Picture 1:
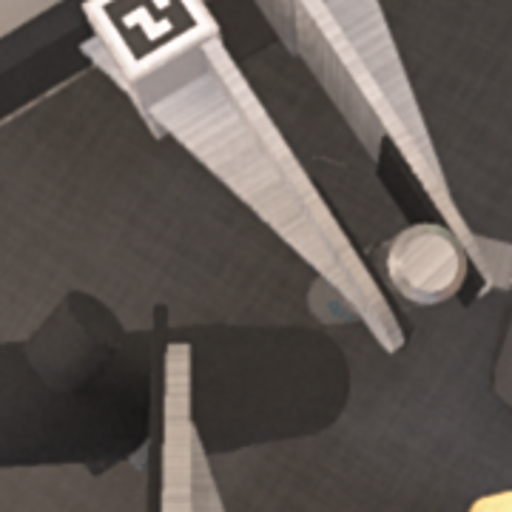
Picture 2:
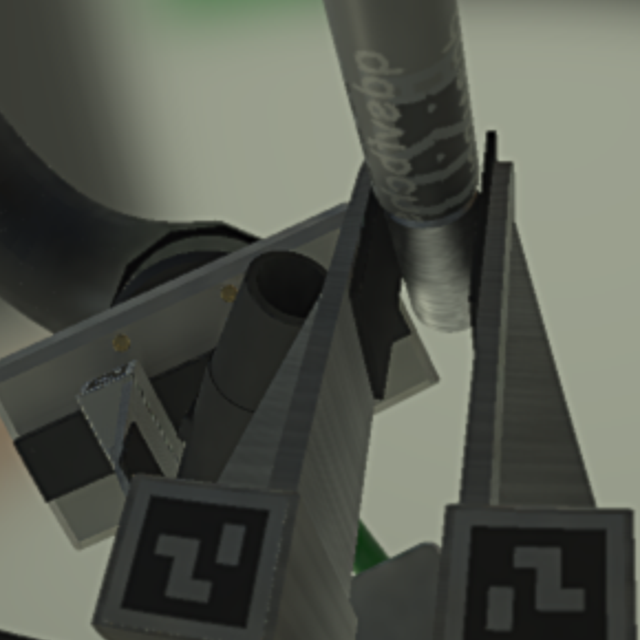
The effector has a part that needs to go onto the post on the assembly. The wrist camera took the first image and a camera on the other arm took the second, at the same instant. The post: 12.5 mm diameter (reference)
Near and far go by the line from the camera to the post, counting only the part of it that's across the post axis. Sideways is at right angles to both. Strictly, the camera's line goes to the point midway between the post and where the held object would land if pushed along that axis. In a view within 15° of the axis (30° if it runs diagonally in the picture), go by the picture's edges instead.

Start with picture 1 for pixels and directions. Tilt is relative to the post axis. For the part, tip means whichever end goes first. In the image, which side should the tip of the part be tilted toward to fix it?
Left
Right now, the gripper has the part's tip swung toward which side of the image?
Right
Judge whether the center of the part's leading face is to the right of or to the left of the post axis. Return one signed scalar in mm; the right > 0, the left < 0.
-20.6
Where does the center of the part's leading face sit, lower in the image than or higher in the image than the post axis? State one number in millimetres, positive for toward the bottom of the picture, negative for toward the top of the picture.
+17.9
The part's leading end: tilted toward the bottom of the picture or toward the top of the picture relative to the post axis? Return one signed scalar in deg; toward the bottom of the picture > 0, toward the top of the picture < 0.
-1
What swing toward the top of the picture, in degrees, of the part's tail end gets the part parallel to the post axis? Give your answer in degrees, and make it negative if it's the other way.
+1
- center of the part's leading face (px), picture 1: [301, 380]
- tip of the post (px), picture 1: [430, 262]
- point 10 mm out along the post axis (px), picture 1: [443, 258]
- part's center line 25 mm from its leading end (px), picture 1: [213, 388]
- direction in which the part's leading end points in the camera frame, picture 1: [0.55, 0.06, 0.83]
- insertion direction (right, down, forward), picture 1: [0.01, 0.10, 1.00]
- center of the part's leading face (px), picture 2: [294, 286]
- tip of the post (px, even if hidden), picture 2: [453, 302]
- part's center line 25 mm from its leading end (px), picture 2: [254, 375]
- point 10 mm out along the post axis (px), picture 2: [460, 333]
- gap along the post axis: 4.5 mm
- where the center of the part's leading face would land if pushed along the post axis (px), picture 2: [287, 272]
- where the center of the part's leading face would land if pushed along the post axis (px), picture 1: [298, 380]
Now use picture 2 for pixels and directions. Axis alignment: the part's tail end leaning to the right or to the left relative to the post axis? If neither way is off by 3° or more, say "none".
left
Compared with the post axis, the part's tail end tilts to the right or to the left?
left
